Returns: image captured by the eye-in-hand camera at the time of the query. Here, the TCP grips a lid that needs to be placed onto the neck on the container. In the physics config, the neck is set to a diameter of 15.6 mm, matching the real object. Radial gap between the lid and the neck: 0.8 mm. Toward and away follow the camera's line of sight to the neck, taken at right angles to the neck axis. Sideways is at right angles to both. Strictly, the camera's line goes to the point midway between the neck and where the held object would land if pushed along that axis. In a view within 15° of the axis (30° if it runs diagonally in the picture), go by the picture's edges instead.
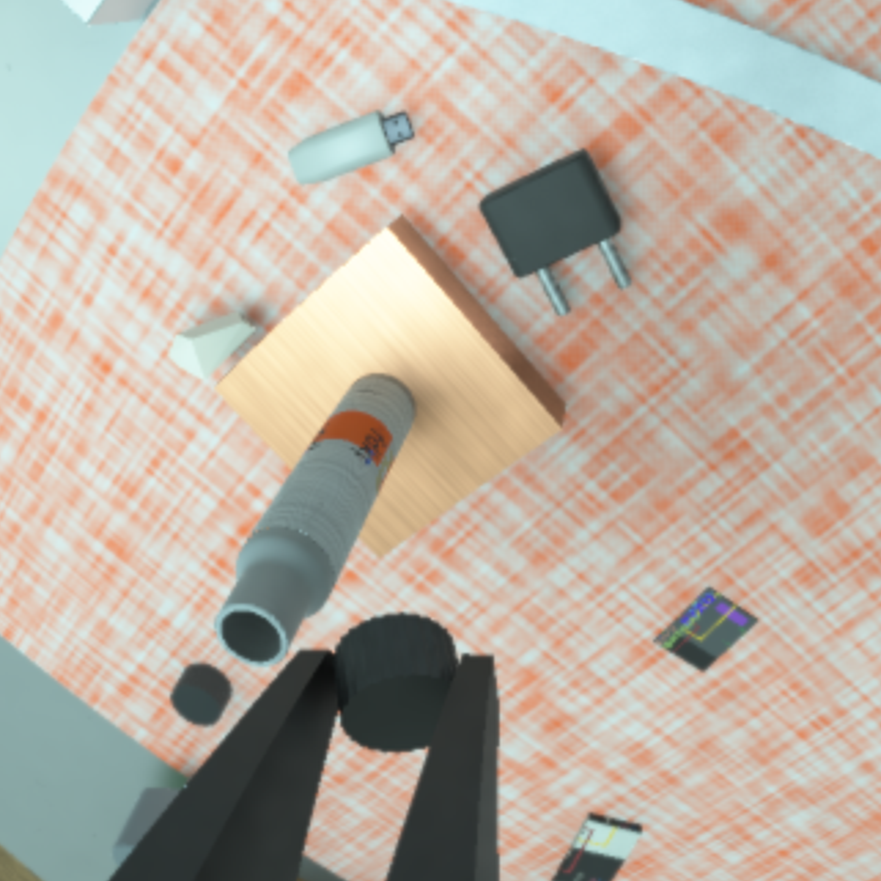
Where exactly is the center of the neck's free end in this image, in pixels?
(250, 636)
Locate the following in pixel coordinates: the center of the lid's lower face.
(394, 654)
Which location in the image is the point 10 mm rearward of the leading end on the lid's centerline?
(401, 698)
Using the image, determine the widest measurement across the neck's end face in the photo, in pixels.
80 px
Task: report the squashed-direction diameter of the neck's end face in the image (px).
56 px
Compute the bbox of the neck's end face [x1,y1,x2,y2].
[213, 604, 288, 667]
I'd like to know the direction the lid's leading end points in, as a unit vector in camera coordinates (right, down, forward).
[-0.28, -0.63, 0.72]
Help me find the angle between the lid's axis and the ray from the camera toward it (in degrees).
50°
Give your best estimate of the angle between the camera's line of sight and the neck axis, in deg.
45°
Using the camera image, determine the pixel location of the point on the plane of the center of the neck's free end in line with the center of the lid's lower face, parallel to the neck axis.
(400, 635)
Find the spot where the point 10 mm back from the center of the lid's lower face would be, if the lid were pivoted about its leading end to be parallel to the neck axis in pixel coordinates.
(381, 691)
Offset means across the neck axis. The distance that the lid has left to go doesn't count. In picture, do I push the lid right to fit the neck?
No
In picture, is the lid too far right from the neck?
Yes
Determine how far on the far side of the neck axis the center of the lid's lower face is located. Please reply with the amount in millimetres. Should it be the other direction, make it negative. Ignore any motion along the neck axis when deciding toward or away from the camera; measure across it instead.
-16.6
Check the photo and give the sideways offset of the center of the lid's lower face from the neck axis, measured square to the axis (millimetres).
30.7 mm
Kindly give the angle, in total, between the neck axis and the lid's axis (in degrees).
22°
